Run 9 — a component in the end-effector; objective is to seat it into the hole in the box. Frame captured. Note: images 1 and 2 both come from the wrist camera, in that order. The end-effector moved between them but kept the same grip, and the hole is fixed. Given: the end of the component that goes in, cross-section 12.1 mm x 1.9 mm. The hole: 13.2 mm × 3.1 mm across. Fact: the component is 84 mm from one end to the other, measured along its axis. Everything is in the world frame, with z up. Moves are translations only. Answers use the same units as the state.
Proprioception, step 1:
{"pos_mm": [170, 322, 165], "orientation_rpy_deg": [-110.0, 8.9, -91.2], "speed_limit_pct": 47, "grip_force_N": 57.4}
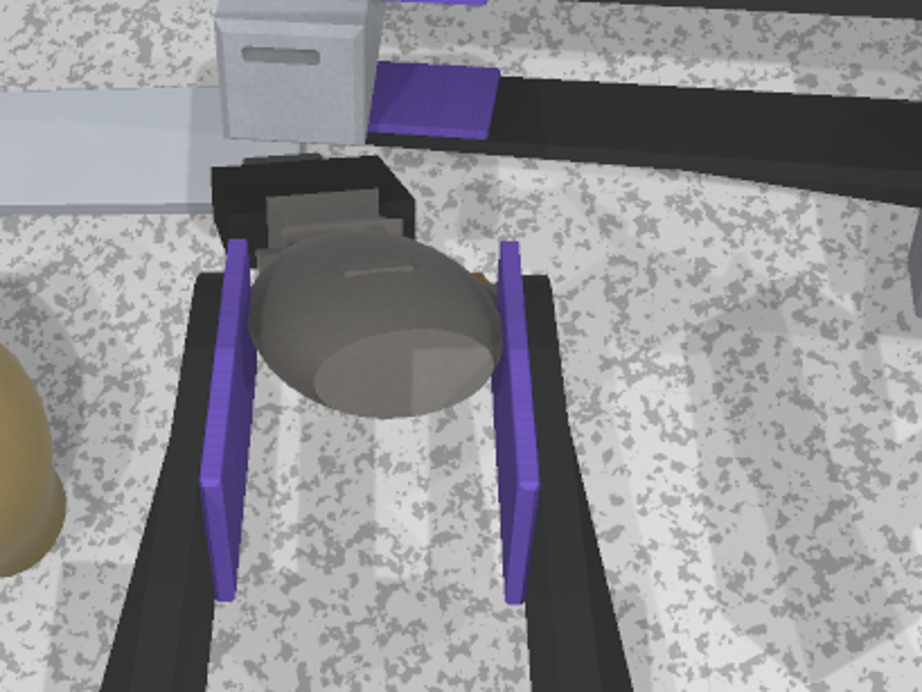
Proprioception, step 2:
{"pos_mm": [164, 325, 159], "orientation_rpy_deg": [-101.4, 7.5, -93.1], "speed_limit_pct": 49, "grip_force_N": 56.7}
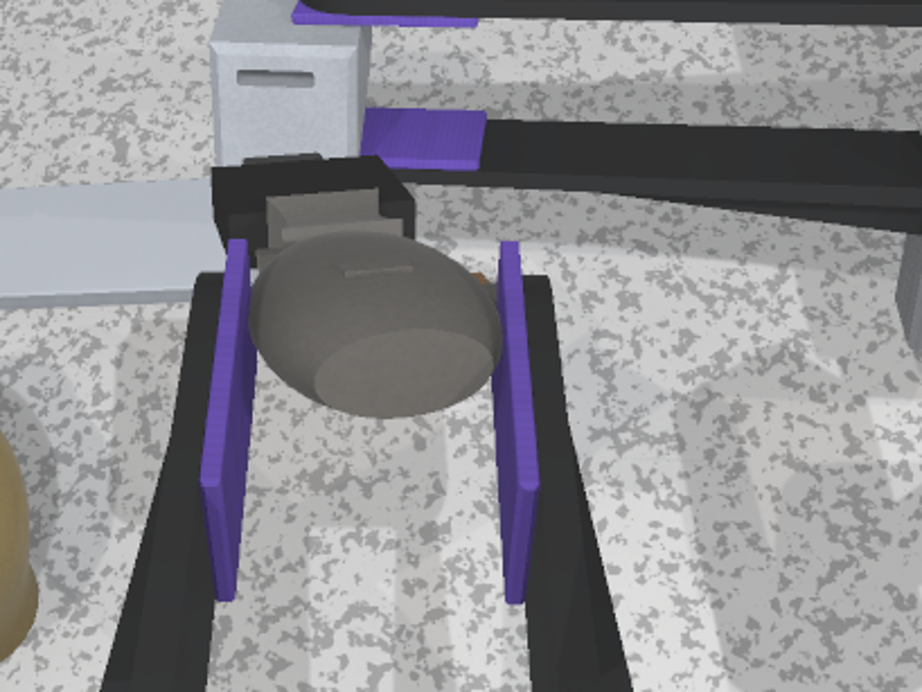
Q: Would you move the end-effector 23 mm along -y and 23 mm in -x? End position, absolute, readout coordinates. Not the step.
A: [141, 302, 159]
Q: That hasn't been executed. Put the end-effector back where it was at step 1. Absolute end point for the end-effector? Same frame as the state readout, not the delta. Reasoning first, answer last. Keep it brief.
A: Now at [164, 325, 159]
Move by [6, -3, 6]
x: 164 + 6 = 170
y: 325 - 3 = 322
z: 159 + 6 = 165
Answer: [170, 322, 165]
